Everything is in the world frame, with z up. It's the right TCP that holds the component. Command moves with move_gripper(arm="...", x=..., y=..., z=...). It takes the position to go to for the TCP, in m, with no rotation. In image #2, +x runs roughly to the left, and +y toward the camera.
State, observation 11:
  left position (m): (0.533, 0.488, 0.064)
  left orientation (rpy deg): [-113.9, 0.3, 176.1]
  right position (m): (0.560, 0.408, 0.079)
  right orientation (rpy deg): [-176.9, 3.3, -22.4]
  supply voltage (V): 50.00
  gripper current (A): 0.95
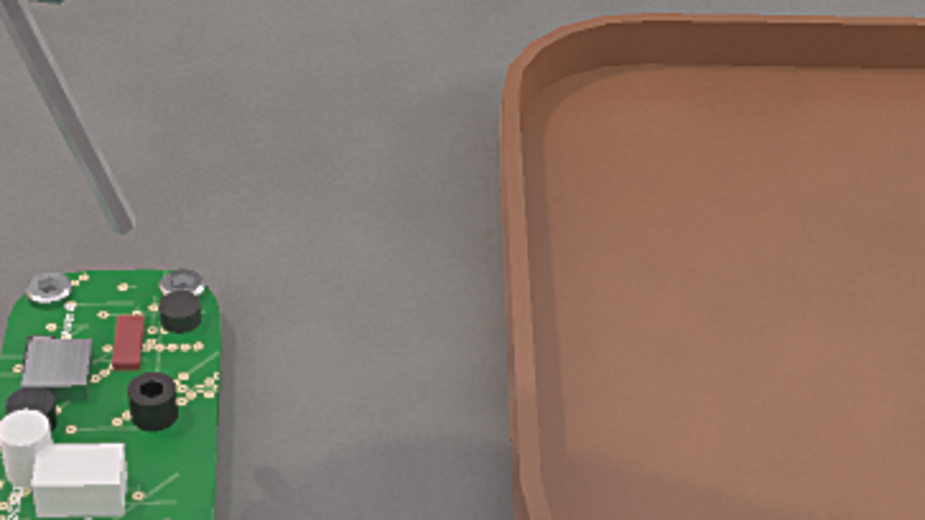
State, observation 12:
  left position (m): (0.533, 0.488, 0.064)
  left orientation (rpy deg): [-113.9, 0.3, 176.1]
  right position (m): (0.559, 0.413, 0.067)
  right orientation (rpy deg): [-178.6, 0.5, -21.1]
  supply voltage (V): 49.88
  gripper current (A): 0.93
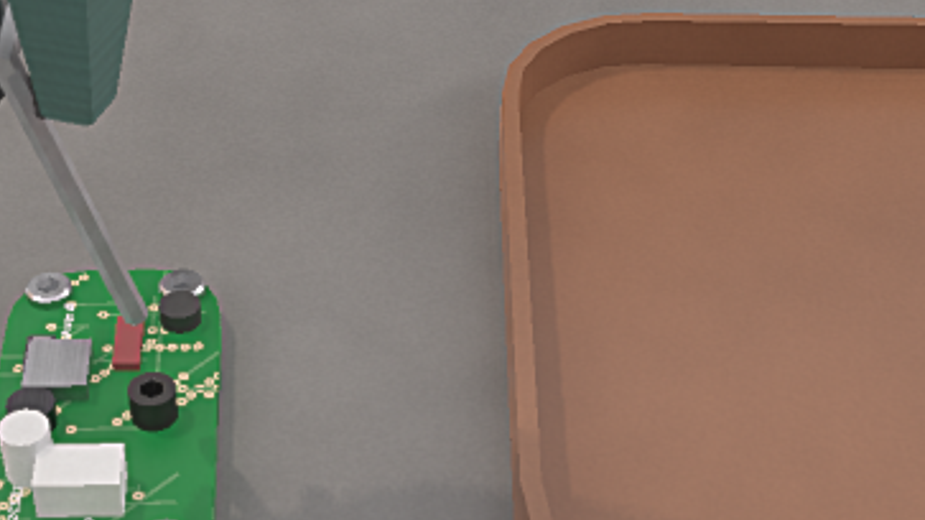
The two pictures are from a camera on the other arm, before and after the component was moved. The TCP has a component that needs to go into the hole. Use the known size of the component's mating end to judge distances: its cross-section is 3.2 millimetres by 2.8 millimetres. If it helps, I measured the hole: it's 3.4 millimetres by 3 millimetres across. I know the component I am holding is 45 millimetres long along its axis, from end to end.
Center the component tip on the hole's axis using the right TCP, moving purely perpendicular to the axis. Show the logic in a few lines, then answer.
Now at (0.559, 0.413, 0.067)
Move by (-0.001, -0.001, 0.000)
x: 0.559 - 0.001 = 0.558
y: 0.413 - 0.001 = 0.412
z: 0.067 + 0.000 = 0.067
Final answer: move_gripper(arm="right", x=0.558, y=0.412, z=0.067)
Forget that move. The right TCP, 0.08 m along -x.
move_gripper(arm="right", x=0.479, y=0.413, z=0.067)
